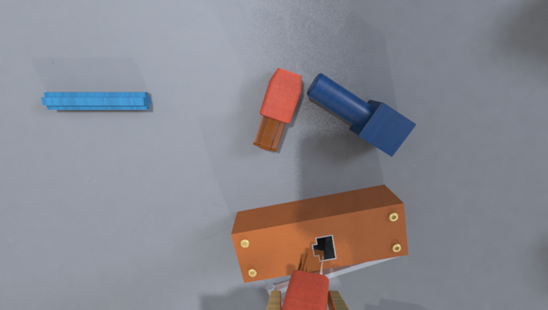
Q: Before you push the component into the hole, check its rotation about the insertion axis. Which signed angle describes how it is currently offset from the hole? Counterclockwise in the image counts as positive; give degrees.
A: -11°
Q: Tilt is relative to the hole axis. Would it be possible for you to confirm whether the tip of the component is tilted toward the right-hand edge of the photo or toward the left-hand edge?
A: It is tilted toward the right-hand edge.
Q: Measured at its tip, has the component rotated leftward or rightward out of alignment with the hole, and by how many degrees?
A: Rightward, 16°
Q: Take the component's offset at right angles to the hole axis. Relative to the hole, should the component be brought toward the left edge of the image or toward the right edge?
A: It should be brought toward the right edge.
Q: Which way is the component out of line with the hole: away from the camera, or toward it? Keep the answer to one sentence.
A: It is out of line toward the camera.
